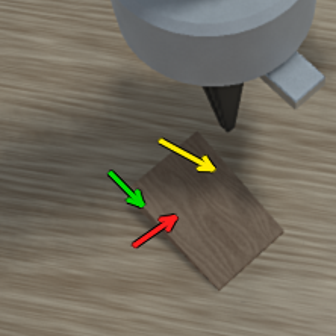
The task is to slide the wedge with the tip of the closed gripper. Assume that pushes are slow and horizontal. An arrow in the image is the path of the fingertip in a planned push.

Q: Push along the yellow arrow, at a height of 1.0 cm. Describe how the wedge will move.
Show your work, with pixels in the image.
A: The push goes from (160, 141) to (212, 168).
In the image, it goes mostly right.
The center of mass is at (197, 203).
The push's line passes above the center of mass.
Pushing right, above the center of mass, turns it clockwise.
Answer: It slides, and turns clockwise by about 25° (seen from above).
